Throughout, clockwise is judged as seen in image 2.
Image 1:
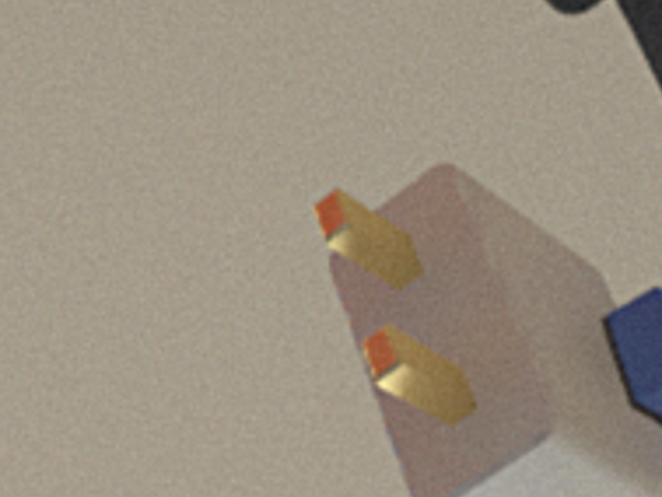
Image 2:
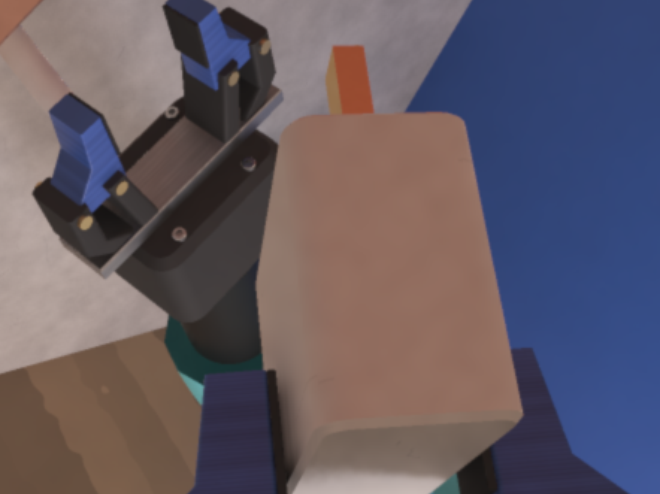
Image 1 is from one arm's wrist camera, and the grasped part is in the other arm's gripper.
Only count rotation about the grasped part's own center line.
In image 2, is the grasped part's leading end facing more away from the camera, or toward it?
away

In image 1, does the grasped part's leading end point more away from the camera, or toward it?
toward

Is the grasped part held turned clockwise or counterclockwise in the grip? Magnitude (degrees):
5° clockwise
